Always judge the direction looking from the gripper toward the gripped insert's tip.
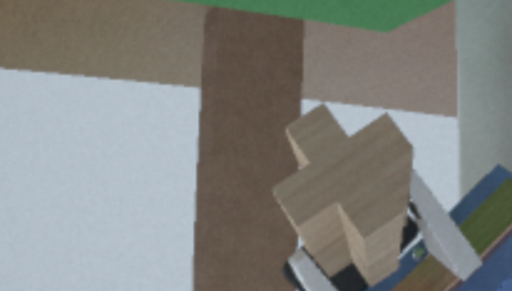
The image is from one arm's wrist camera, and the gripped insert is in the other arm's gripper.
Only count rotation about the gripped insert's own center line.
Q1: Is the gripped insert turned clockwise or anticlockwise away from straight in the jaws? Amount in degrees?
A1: anticlockwise, 9°
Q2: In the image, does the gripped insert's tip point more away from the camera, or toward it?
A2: toward
